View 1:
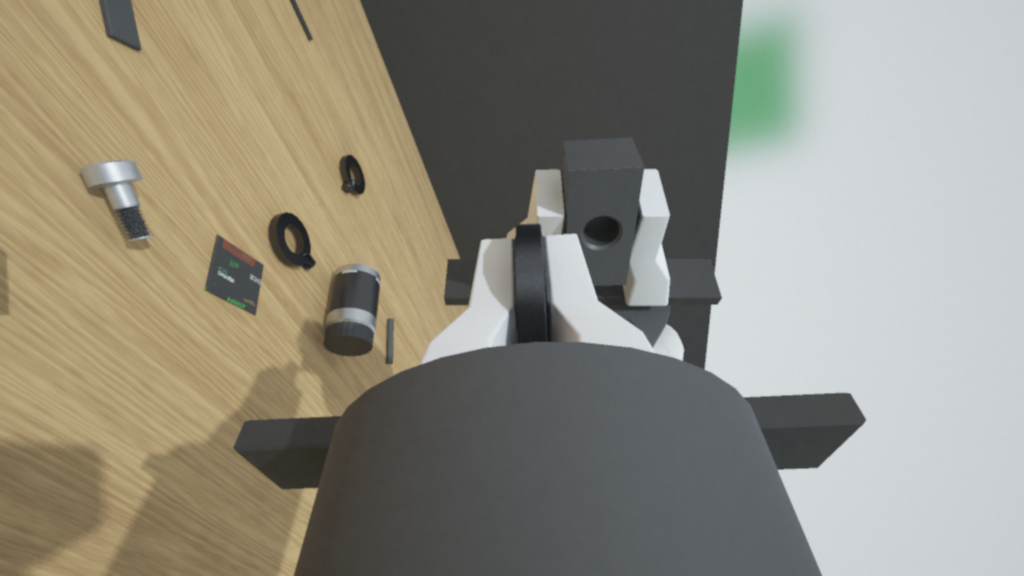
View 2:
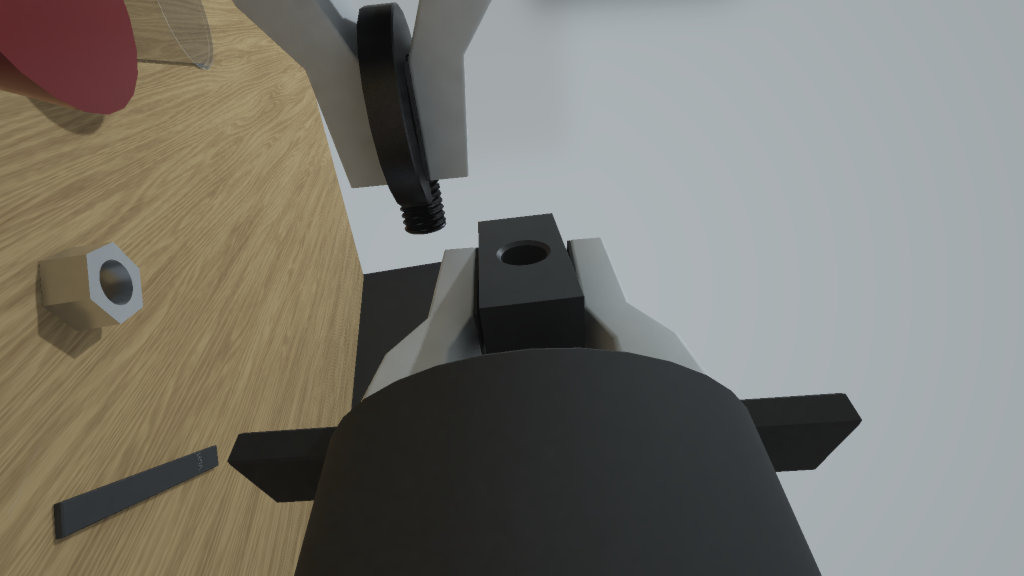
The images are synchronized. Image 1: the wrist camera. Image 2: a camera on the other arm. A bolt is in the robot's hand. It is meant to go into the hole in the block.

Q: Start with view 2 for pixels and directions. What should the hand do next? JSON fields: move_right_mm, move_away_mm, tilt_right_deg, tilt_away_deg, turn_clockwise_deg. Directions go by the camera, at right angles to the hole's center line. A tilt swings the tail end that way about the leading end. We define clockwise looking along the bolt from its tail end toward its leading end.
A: {"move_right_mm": 21.8, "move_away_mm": -4.1, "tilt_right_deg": 0, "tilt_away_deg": -3, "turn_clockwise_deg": 0}
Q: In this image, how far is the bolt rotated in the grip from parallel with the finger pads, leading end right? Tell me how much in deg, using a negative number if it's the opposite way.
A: +1
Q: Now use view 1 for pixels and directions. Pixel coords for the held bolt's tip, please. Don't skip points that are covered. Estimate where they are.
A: (530, 244)
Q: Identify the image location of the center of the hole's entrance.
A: (601, 233)
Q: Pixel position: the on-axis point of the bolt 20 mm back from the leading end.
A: (531, 287)
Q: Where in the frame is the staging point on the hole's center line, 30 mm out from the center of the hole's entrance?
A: (617, 300)
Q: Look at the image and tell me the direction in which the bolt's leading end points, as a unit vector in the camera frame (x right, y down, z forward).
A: [0.01, -0.63, 0.78]
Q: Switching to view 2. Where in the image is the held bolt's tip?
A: (426, 227)
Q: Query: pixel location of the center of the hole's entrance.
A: (523, 252)
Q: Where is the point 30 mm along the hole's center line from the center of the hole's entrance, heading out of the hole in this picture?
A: (511, 121)
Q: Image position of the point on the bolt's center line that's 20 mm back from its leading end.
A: (408, 138)
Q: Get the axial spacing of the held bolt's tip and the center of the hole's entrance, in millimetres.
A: 8.0
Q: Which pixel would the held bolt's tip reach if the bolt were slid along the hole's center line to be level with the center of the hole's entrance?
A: (432, 257)
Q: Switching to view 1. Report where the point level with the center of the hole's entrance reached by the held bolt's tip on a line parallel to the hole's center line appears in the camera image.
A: (530, 228)
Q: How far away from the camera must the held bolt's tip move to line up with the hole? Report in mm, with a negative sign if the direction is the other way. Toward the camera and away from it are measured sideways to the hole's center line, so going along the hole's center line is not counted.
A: +5.6
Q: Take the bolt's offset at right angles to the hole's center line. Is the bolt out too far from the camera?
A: No
